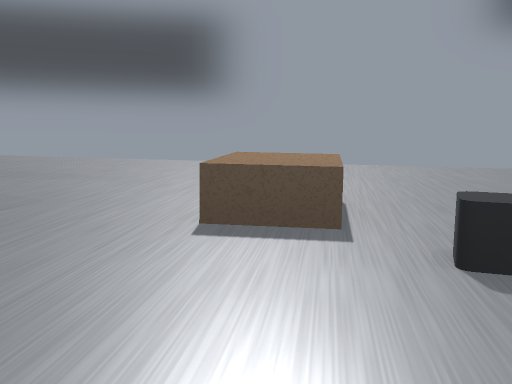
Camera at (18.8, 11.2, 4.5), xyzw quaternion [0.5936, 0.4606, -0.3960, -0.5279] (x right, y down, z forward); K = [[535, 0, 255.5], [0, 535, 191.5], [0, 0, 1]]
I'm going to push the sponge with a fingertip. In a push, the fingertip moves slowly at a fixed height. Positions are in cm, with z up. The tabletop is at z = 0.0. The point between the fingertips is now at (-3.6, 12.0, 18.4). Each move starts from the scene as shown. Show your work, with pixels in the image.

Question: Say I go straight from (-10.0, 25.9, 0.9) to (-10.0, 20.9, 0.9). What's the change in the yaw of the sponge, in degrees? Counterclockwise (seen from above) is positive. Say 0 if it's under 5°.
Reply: Center of mass: (279, 183)
Path: (365, 186) to (286, 187)
Looking along the push, its line passes 2.1 cm right of the center of mass.
Pushing on the right turns it counterclockwise.
Answer: 29

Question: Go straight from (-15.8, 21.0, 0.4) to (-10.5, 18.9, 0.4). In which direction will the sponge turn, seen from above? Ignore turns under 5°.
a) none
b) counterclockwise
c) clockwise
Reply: Center of mass: (279, 183)
Path: (260, 183) to (249, 194)
Looking along the push, its line passes 1.8 cm right of the center of mass.
Pushing on the right turns it counterclockwise.
Answer: b

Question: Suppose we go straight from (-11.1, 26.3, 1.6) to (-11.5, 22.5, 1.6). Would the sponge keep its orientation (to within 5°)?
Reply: Center of mass: (279, 183)
Path: (363, 172) to (303, 172)
Looking along the push, its line passes 3.8 cm right of the center of mass.
Pushing on the right turns it counterclockwise.
Answer: No

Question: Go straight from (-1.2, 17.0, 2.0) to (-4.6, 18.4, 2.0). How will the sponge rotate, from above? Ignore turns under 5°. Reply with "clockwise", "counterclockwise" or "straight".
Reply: Center of mass: (279, 183)
Path: (263, 188) to (272, 179)
The line of the push goes through the center of mass.
That leaves almost no lever to turn it.
Answer: straight
